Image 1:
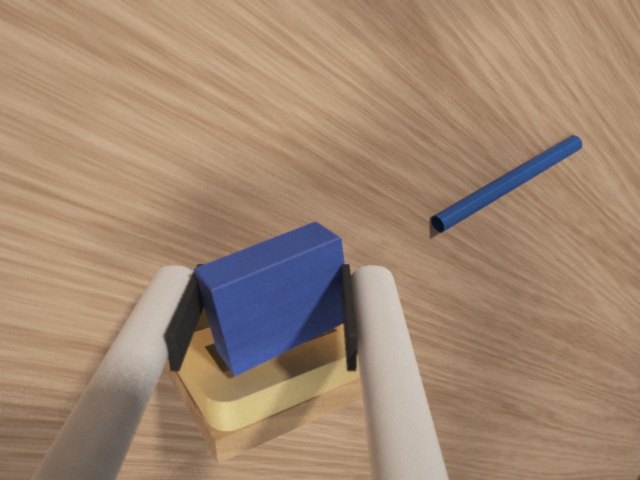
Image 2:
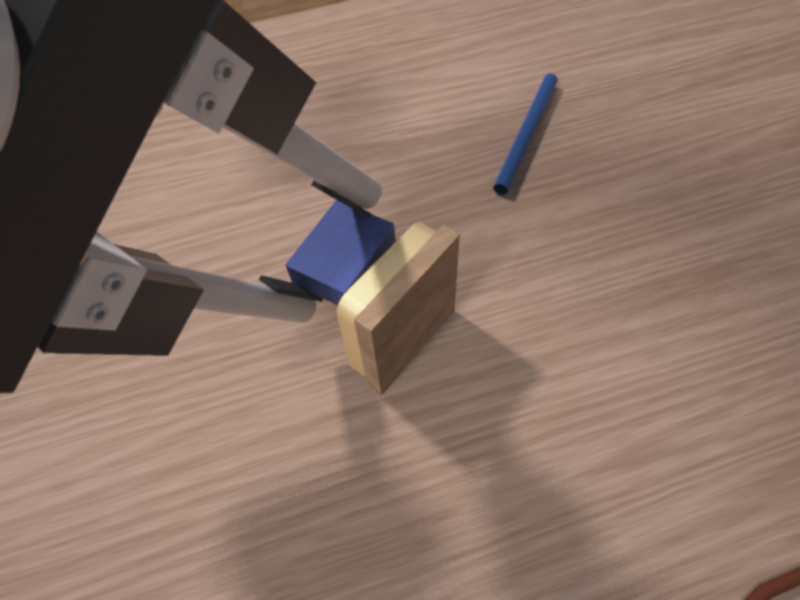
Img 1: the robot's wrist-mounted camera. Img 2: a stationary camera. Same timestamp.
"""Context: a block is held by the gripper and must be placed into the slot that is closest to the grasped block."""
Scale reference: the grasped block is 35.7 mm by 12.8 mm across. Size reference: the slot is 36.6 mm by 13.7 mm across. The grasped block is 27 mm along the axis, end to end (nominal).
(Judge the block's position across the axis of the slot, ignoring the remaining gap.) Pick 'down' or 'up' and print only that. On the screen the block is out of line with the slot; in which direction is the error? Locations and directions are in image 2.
up
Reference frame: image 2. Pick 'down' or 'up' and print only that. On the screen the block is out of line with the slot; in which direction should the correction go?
down
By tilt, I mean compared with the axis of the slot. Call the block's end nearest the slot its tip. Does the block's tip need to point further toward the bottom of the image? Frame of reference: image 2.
Yes
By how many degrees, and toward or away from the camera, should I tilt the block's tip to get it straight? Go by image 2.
3.9 degrees, toward the camera.
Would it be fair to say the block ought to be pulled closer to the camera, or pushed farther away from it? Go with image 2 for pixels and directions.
pushed
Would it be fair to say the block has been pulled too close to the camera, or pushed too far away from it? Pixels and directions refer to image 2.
pulled
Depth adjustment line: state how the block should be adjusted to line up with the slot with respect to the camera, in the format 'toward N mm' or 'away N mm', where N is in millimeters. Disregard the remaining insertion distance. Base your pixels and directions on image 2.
away 6.7 mm
